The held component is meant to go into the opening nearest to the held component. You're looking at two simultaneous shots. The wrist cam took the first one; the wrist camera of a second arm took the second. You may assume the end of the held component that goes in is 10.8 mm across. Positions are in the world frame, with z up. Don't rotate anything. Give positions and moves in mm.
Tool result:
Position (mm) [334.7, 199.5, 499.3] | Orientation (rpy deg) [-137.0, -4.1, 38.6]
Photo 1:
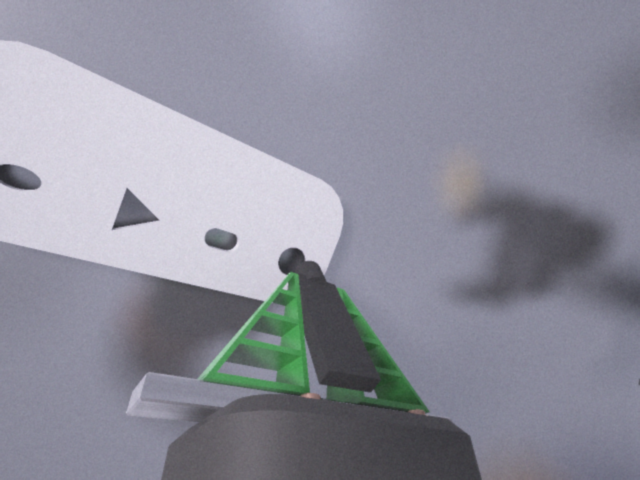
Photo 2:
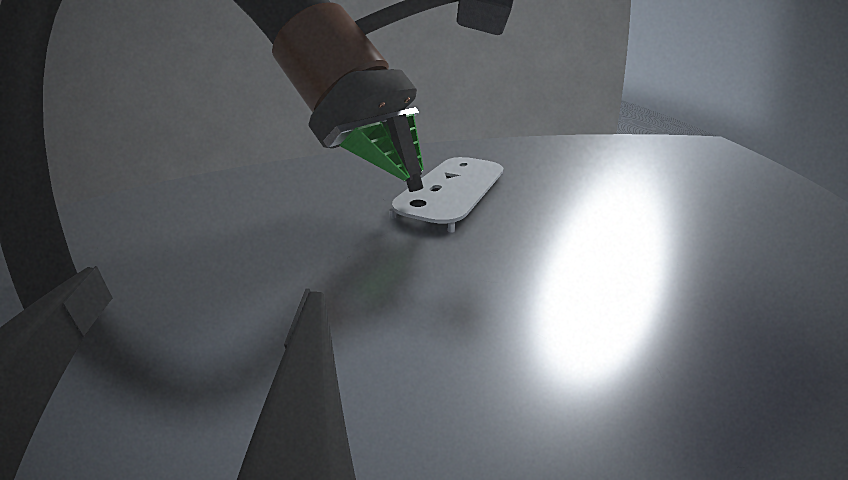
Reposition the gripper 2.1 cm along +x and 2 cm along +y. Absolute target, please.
[355.7, 219.5, 499.3]
